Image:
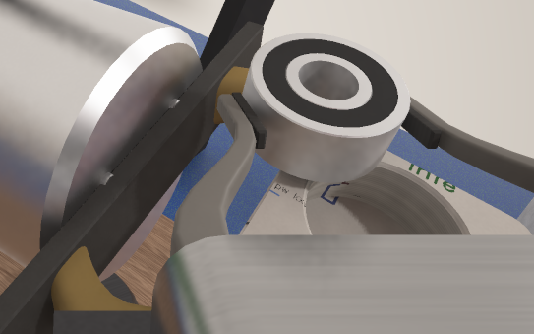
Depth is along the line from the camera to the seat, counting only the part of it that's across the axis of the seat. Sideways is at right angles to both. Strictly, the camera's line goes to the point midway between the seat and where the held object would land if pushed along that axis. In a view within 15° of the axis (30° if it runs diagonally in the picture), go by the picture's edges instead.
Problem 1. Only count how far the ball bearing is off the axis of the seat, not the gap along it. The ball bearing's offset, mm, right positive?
-26.0 mm
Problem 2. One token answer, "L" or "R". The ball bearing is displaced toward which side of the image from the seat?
L
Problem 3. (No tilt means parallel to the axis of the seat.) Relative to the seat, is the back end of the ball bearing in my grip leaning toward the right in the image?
No
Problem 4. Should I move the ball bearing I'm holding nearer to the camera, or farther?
I should move it nearer.
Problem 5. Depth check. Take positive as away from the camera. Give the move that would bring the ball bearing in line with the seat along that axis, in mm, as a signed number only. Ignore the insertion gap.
-10.3
